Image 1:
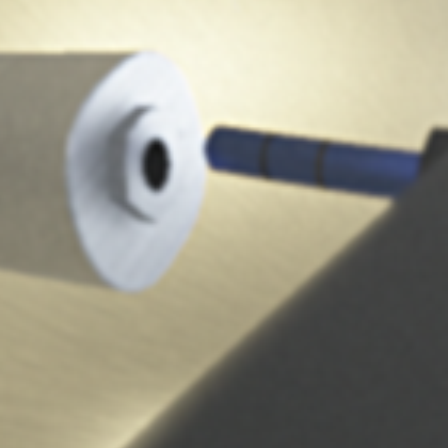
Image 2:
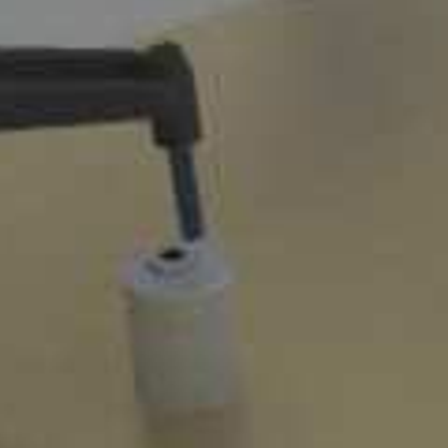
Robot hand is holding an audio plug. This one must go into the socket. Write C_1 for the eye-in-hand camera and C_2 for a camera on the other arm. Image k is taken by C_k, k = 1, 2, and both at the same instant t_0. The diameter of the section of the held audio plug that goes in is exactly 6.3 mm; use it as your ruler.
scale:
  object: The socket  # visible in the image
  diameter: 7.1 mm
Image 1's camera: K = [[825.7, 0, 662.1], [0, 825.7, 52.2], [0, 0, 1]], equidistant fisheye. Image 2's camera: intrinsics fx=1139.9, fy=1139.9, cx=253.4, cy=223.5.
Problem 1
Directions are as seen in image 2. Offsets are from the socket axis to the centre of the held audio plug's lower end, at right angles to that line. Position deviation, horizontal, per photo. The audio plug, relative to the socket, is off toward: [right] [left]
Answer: Right
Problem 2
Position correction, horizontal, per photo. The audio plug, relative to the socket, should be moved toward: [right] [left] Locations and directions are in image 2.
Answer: Left
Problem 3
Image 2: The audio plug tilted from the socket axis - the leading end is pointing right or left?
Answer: right
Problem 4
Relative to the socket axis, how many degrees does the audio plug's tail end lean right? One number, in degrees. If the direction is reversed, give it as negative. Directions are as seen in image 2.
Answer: -3
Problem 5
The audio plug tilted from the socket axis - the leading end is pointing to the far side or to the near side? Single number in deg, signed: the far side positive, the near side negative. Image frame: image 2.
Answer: +4
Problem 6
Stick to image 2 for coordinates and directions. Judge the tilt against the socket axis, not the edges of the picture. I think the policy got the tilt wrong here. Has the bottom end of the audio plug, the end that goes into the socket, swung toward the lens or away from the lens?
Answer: away
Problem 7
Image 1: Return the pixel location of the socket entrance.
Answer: [156, 164]
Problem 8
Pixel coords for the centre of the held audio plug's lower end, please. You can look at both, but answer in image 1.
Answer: [211, 146]
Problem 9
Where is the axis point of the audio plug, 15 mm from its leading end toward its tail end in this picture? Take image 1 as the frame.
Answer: [314, 162]
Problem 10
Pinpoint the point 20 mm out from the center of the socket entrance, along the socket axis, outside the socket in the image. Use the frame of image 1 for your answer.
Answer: [297, 172]
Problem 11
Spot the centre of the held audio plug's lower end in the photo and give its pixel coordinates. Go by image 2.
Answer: [193, 237]
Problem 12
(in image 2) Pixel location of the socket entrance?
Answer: [172, 255]
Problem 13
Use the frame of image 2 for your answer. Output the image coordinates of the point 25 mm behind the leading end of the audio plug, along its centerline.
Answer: [180, 155]
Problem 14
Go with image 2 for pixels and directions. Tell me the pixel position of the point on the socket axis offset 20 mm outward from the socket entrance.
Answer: [165, 187]
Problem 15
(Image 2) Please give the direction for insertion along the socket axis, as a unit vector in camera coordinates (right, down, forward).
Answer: [0.06, 0.88, 0.47]
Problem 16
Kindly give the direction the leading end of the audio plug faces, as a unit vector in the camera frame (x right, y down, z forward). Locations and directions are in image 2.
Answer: [0.10, 0.84, 0.54]
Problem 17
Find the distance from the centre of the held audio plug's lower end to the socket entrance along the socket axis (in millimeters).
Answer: 4.9
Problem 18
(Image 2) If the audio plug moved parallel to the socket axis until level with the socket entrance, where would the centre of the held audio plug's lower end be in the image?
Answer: [194, 253]
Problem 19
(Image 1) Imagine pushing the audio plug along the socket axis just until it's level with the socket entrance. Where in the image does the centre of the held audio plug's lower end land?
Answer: [180, 145]
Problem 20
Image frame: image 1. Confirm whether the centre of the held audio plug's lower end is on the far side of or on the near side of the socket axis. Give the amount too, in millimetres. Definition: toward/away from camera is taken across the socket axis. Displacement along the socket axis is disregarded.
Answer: 5.4 mm to the far side
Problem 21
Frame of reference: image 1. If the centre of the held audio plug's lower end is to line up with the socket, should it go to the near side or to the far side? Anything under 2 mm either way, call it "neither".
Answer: near side
